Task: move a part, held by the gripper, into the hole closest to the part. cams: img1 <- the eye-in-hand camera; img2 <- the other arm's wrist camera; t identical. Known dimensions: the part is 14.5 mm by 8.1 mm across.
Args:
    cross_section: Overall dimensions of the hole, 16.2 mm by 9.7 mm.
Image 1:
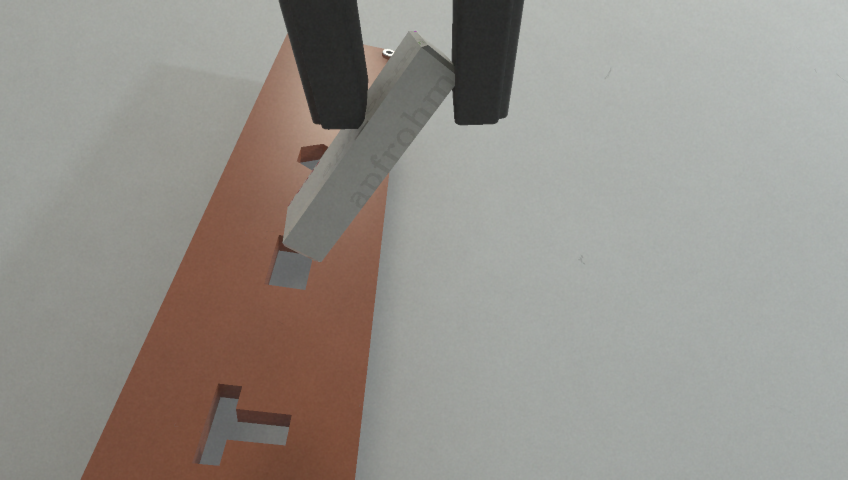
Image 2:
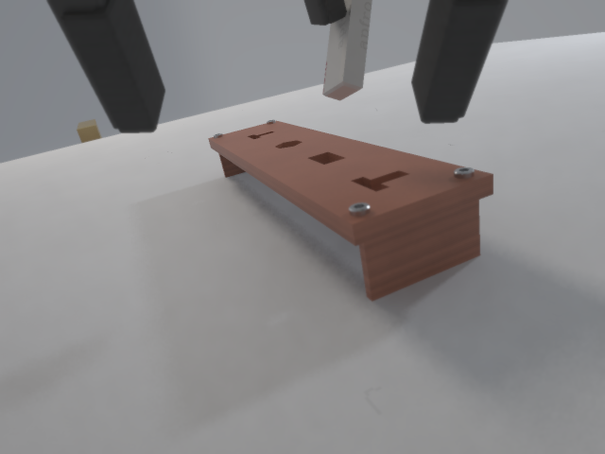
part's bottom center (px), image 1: x=301, y=236
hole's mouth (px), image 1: x=291, y=261
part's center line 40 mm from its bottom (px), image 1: x=423, y=66
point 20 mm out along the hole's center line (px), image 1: x=293, y=203
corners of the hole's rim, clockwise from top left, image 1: x=278, y=234, x=316, y=240, x=305, y=289, x=263, y=284
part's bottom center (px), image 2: x=341, y=93
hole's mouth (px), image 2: x=326, y=157
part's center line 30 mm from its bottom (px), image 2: x=350, y=12
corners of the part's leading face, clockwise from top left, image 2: x=325, y=96, x=343, y=85, x=359, y=90, x=340, y=100
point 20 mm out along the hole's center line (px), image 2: x=317, y=107
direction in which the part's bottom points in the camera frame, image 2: [-0.11, 0.99, -0.07]
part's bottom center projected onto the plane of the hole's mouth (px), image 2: x=351, y=160
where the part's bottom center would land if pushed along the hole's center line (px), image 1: x=298, y=307

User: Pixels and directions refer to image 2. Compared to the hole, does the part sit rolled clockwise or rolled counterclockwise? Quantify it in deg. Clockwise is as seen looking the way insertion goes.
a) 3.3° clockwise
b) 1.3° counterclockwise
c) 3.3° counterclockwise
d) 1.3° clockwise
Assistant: c

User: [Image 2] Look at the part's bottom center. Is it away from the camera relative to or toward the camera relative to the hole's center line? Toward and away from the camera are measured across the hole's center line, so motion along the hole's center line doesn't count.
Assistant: toward

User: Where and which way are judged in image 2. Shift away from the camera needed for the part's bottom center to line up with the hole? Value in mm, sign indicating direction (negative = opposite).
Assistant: 10.3

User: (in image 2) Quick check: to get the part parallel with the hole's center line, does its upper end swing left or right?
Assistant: left

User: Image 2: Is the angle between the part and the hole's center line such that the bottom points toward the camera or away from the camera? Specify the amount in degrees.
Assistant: toward, 29.1°

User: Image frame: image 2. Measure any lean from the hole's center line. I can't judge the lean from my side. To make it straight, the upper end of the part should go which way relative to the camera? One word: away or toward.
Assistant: toward
